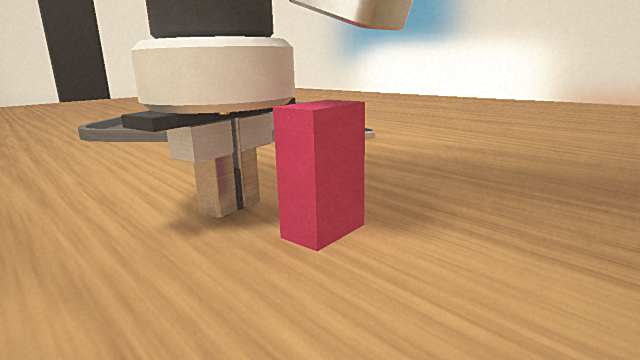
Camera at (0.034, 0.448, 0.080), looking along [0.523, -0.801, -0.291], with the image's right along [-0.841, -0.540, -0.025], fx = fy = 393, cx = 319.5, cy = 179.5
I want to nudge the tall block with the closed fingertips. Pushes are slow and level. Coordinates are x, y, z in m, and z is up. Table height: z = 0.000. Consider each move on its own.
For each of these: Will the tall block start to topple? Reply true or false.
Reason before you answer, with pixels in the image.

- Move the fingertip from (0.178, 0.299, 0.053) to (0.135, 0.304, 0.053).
Center of mass: (322, 170)
Path: (243, 115) to (306, 122)
The push is 0.053 m up, and the edge of the base is 0.012 m past the center of mass.
Tipping takes table friction over about 0.2, and most tables have more.
Answer: true

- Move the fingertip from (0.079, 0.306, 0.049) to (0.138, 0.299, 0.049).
Center of mass: (322, 170)
Path: (427, 145) to (308, 130)
The push is 0.049 m up, and the edge of the base is 0.011 m past the center of mass.
Tipping takes table friction over about 0.2, and most tables have more.
Answer: true
